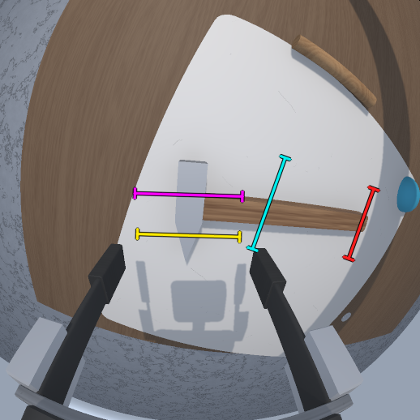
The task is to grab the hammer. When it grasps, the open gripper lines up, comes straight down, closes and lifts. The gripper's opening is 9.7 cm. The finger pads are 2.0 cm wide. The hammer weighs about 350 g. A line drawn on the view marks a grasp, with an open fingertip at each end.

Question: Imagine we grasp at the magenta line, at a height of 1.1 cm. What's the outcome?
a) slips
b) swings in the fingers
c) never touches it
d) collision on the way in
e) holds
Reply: d
